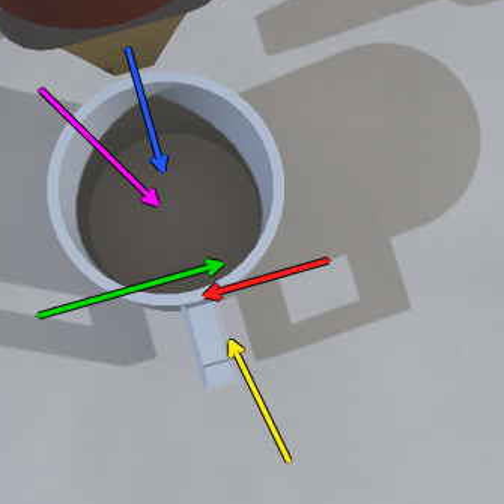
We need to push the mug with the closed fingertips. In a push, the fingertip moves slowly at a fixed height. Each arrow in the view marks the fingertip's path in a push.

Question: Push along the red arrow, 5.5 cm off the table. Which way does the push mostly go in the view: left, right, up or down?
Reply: left

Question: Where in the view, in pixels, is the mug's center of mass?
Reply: (175, 222)

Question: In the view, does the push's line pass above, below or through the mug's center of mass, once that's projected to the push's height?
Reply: Below it

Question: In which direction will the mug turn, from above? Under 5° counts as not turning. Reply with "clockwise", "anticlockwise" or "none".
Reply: clockwise
